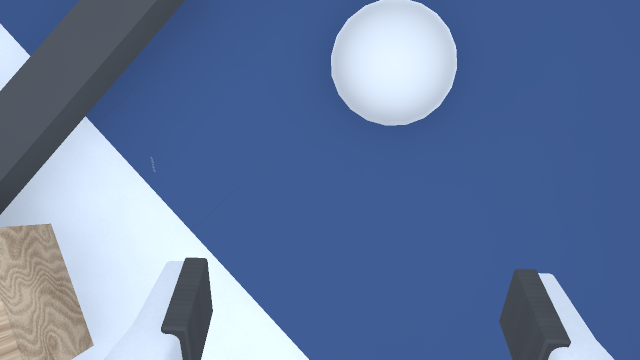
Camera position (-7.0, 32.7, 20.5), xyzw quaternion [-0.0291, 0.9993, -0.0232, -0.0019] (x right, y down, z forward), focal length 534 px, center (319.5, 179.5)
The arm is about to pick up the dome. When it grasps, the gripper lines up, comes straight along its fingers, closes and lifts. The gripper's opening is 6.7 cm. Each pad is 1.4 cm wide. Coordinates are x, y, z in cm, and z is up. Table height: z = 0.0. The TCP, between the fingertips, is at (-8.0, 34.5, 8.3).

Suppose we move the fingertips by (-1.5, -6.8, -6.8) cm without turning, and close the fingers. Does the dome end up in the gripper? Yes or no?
No

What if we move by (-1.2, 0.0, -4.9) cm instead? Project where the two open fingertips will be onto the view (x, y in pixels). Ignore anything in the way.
(279, 264) and (490, 271)

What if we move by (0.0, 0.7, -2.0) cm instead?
(224, 301) and (477, 310)

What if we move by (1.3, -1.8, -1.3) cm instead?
(175, 203) and (440, 212)

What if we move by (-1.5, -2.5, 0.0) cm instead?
(284, 177) and (576, 187)
